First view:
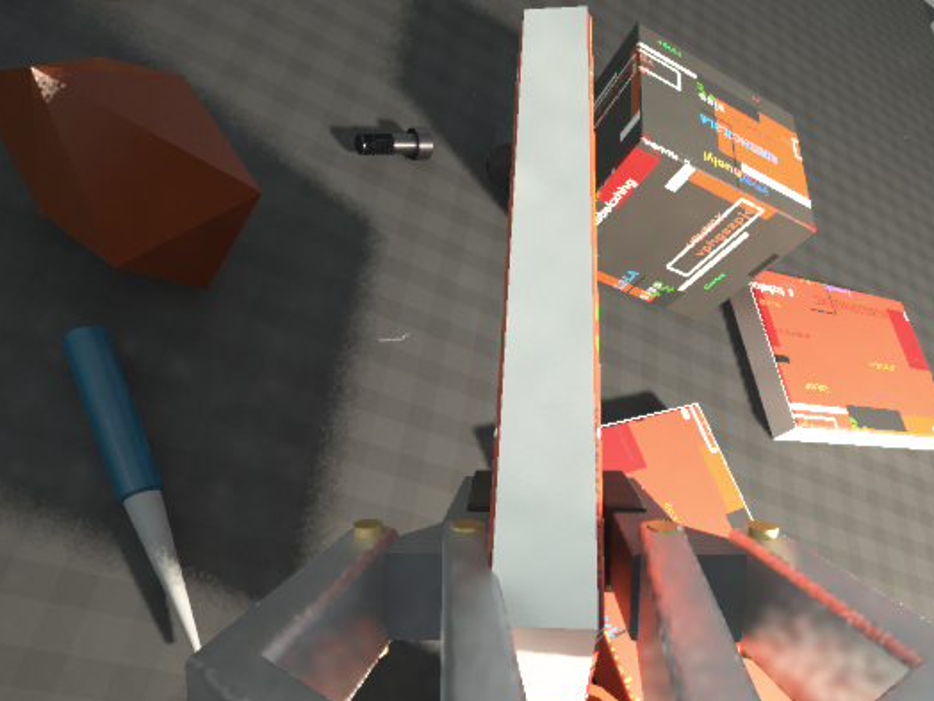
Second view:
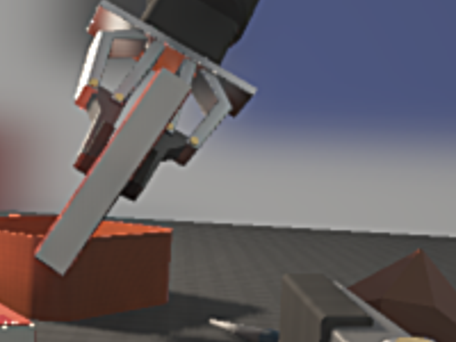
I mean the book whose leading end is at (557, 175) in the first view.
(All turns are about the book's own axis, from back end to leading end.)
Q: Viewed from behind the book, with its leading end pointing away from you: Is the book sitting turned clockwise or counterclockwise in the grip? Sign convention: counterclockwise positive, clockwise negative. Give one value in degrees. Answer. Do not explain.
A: 4.2
